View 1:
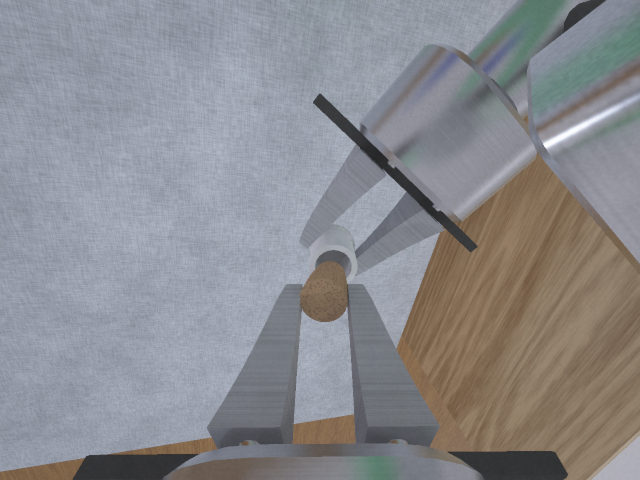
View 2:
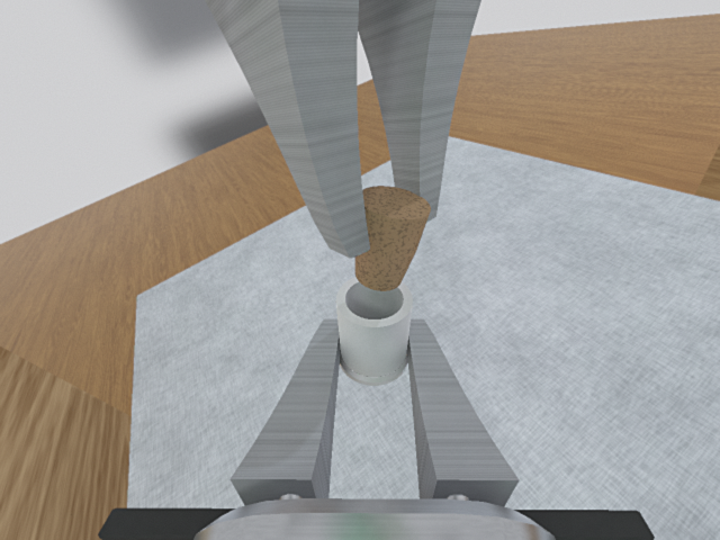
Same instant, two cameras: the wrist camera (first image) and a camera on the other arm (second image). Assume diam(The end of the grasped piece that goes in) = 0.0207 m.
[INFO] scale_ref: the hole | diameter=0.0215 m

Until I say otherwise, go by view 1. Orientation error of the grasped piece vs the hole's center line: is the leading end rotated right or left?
Right
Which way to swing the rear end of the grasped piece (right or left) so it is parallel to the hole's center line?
Right
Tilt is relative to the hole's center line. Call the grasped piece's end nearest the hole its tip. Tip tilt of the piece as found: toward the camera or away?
As found, the tip is tilted 5° away from the camera.
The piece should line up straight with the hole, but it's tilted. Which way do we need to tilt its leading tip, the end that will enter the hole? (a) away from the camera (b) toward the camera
b
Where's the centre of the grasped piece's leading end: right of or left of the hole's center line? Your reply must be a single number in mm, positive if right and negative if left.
-2
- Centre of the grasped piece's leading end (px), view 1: (330, 275)
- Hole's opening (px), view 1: (333, 267)
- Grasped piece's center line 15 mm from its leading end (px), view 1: (326, 287)
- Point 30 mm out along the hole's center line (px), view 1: (335, 295)
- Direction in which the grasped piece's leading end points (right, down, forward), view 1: [0.12, -0.28, 0.95]
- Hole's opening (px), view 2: (374, 297)
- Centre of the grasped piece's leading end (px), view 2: (378, 275)
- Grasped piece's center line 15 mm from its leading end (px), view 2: (386, 239)
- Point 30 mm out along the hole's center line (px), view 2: (375, 227)
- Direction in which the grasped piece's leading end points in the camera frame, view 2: [-0.15, 0.79, 0.60]
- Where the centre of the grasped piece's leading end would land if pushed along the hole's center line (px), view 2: (378, 295)
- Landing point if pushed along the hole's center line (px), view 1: (330, 267)
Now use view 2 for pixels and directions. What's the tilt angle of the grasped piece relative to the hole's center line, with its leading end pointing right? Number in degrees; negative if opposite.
-9
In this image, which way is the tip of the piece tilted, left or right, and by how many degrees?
Left, 9 degrees
